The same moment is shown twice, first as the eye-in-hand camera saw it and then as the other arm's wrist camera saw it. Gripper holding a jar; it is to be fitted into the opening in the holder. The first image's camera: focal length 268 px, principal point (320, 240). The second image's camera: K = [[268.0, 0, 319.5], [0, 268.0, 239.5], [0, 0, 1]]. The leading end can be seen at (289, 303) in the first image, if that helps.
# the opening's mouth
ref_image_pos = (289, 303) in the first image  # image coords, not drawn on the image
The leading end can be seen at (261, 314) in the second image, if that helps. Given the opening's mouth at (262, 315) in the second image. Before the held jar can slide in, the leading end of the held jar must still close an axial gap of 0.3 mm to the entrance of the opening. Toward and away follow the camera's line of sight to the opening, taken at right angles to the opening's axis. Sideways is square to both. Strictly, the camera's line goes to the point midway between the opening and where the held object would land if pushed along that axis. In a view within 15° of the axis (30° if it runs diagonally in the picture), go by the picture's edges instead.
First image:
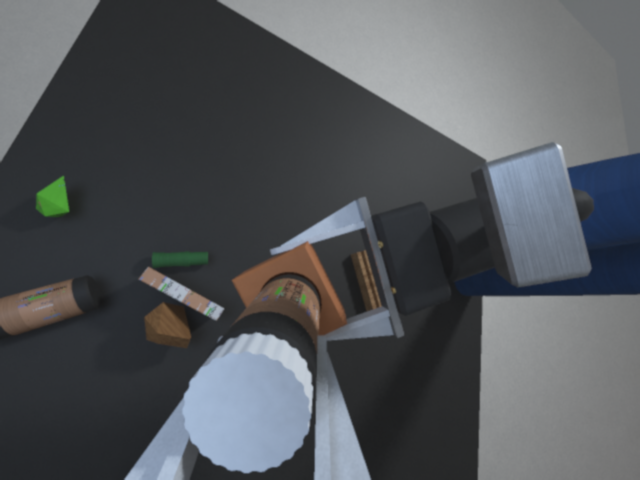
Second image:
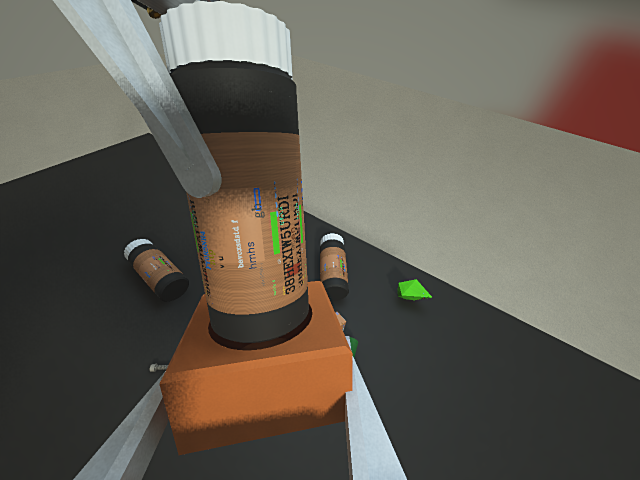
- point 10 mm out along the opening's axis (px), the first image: (287, 308)
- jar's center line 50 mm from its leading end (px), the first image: (275, 339)
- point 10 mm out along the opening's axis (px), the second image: (259, 293)
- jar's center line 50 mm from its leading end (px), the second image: (247, 190)
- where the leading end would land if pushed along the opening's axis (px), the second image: (262, 315)
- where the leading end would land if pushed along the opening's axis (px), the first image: (289, 303)
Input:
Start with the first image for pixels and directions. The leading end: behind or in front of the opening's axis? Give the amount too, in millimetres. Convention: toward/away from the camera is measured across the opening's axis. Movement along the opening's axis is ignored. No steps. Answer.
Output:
0.0 mm
